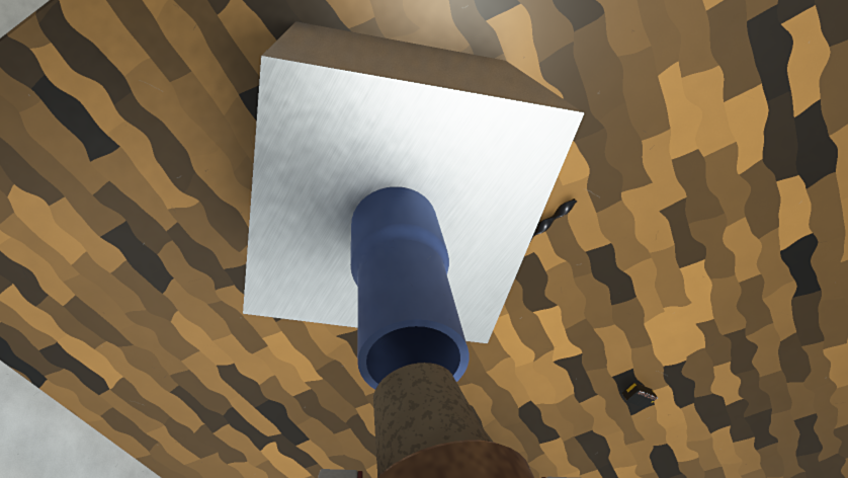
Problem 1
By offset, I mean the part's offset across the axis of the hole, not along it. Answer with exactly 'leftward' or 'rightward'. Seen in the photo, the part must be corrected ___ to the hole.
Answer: rightward
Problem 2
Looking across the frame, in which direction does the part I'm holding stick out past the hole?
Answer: To the left.
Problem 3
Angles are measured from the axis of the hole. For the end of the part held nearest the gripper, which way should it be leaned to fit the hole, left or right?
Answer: left
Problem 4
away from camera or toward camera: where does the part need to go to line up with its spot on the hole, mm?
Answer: away from camera, 4.1 mm
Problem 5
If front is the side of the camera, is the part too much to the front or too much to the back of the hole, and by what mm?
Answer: Too much to the front, 4.1 mm.
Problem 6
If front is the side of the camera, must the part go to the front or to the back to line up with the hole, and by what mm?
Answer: To the back, 4.1 mm.
